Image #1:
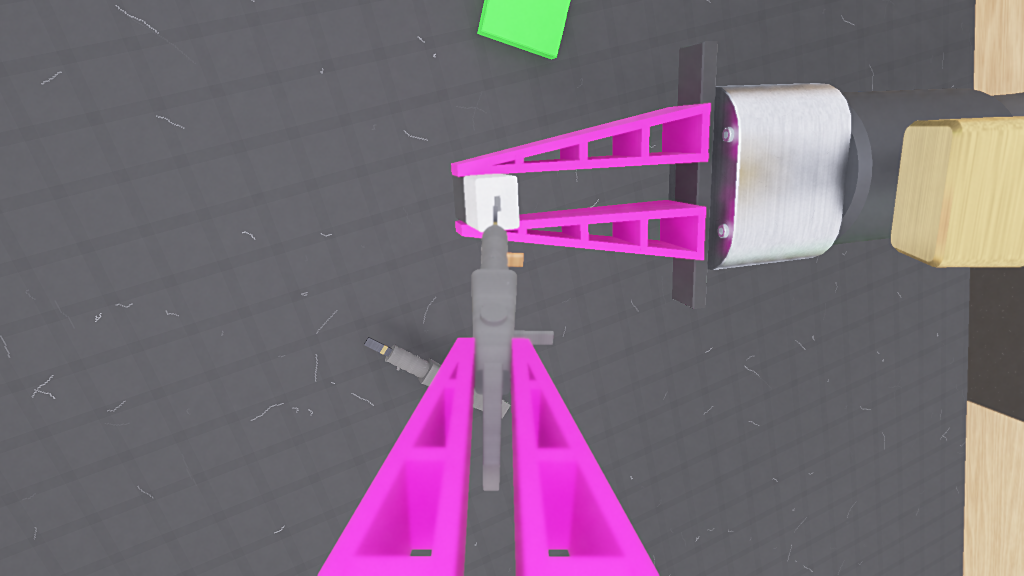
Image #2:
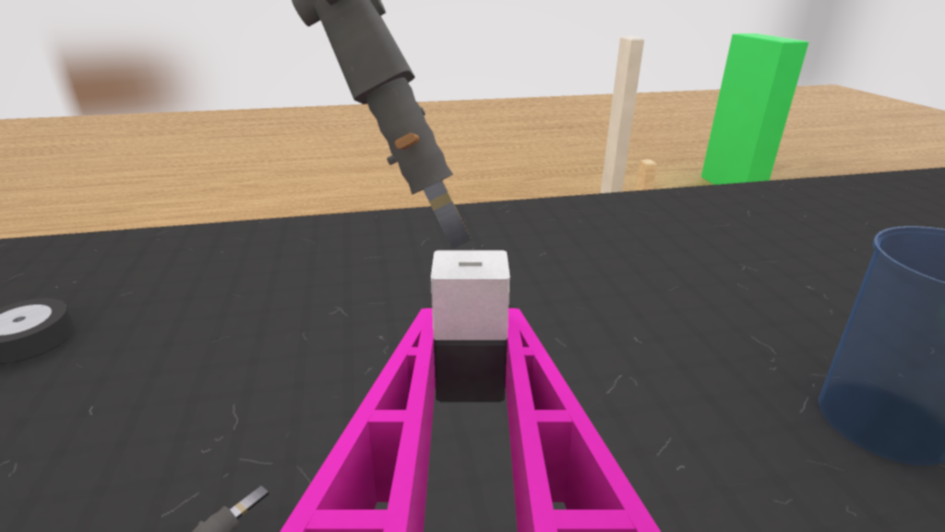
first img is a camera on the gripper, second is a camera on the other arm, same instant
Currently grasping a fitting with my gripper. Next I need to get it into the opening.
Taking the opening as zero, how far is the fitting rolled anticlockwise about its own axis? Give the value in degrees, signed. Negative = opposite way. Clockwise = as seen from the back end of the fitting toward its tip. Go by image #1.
0
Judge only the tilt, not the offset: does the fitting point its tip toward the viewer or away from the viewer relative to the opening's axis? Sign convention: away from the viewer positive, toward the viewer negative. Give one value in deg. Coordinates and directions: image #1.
6
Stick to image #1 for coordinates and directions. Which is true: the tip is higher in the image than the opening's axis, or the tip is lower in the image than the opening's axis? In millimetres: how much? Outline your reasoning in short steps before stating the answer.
Tip at (495, 211), opening at (497, 203)
Gap along the axis ≈ 3.7 mm
Pushed straight in, it lands at (491, 210)
Its miss has a component of 8.0 px toward the bottom of the picture
Scale that way ≈ 3.22 px/mm
Offset = 8.0 / 3.22 = 2.5 mm
Answer: 2.5 mm lower
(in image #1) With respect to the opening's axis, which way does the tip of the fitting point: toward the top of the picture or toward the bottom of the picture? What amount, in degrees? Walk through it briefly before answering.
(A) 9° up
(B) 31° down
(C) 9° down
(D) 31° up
Tip at (495, 211)
50 mm back along its center line: (493, 325)
If it were straight, that would be at (557, 235)
The difference has a component of 108.8 px toward the bottom of the picture
At about 4.22 px/mm, that's 108.8 / 4.22 = 25.8 mm
Its back end leans asin(25.8 / 50) = 31° that way, so its tip points toward the top of the picture
Answer: D
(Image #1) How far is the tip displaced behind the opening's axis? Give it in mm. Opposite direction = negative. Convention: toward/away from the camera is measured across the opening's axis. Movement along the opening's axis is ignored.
-1.1
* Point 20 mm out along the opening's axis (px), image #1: (518, 210)
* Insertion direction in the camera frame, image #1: [-0.31, -0.24, 0.92]
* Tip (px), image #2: (461, 244)
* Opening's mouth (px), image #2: (470, 264)
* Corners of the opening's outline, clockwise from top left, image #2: (458, 261), (482, 261), (482, 266), (458, 266)
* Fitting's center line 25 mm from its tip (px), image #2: (409, 137)
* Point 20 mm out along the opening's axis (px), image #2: (470, 174)
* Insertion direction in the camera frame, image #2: [0.00, 0.89, 0.46]
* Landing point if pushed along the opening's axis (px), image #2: (462, 259)
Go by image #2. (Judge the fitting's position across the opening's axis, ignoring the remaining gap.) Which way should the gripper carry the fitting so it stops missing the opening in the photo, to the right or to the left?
It should carry it to the right.
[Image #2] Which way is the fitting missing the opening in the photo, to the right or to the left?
It's missing it to the left.
